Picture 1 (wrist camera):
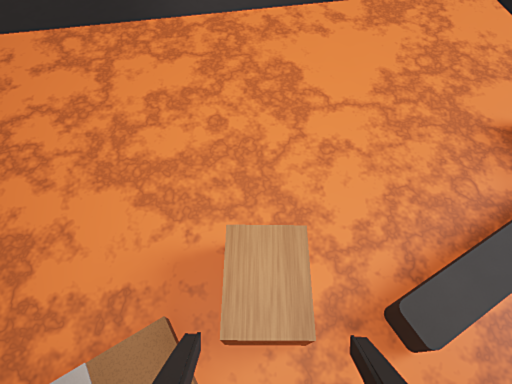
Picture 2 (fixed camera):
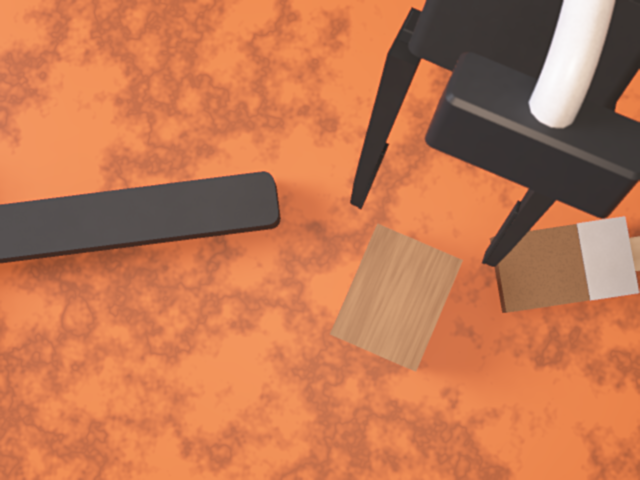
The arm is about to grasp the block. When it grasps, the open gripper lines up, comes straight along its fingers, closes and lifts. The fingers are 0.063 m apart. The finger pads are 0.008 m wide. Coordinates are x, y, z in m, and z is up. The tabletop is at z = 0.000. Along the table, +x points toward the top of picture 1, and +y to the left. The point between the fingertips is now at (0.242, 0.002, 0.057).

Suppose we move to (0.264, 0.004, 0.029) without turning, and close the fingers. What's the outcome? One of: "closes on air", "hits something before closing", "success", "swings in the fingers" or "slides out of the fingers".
success
